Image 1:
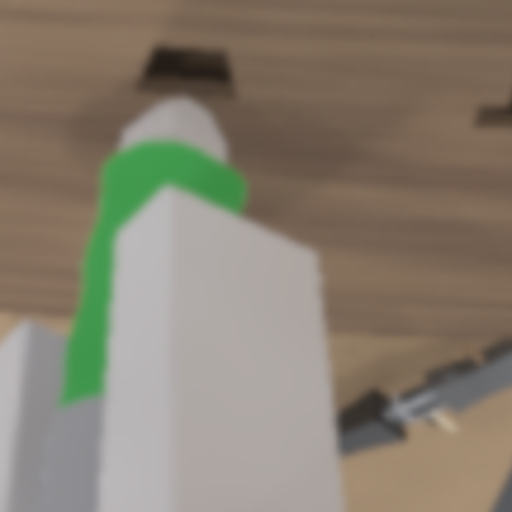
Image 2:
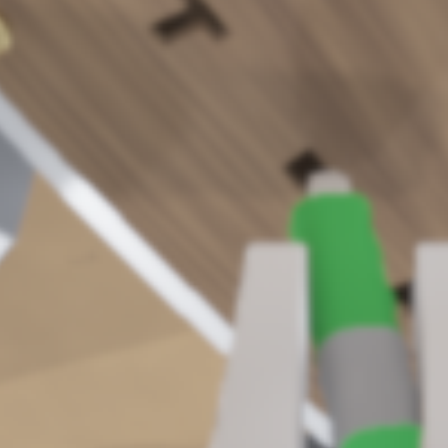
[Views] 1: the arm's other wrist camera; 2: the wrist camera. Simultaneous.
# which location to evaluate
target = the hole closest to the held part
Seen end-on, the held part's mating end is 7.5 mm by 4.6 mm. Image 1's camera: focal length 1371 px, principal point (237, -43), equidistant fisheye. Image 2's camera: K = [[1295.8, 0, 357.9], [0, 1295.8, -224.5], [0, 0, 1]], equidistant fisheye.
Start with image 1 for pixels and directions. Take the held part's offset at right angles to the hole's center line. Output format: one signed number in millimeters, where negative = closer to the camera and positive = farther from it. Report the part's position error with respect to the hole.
1.8
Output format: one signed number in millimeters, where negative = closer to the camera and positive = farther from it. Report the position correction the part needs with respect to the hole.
-1.8
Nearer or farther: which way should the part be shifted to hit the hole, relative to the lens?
Nearer
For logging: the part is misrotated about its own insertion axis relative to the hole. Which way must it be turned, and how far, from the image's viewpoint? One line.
counterclockwise 37.1 degrees
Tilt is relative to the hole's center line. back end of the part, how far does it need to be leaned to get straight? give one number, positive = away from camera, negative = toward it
-8.1°
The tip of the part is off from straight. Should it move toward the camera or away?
away
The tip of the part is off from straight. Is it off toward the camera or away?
toward
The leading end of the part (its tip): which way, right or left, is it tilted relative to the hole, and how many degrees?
Right, 6.3°
